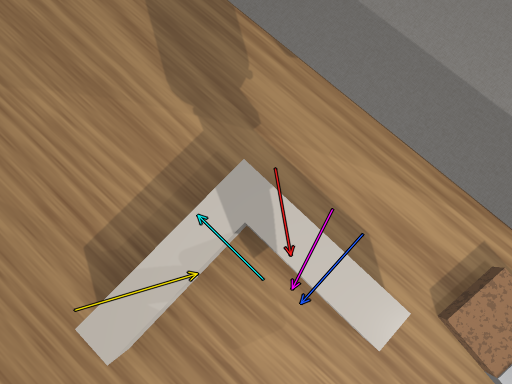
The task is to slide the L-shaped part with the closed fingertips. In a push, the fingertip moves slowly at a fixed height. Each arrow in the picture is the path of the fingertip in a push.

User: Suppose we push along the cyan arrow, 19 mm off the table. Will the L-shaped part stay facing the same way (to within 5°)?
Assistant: Yes
